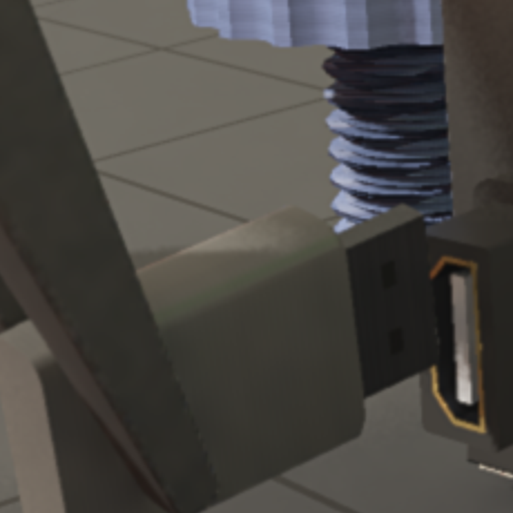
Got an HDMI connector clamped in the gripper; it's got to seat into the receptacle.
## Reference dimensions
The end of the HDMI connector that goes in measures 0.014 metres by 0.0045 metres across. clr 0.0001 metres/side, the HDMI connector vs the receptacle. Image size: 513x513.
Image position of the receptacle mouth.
(455, 342)

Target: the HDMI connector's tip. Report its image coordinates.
(416, 279)

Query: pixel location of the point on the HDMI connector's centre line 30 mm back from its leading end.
(111, 418)

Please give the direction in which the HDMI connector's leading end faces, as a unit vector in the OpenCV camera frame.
[0.86, -0.35, 0.37]

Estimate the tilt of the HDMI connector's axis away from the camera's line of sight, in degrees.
59 deg

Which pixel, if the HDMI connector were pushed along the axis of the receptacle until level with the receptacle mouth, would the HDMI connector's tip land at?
(447, 267)

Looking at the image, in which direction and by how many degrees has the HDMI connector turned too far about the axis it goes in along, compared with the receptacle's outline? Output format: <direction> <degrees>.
clockwise 6

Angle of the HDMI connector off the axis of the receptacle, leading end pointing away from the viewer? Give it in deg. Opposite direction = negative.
-13

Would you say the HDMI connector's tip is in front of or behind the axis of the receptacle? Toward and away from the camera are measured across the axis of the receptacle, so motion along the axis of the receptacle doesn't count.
In front

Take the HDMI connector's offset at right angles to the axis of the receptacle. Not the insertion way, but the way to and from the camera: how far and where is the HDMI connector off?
3 mm too close to the camera

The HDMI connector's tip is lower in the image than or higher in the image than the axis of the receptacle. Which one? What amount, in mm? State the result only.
Higher, 6 mm

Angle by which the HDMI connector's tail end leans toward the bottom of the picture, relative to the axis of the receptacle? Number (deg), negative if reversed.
2

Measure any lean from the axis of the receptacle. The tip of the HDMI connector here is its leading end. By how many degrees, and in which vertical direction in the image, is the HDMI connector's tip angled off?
2° up

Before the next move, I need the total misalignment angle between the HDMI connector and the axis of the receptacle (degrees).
13 deg
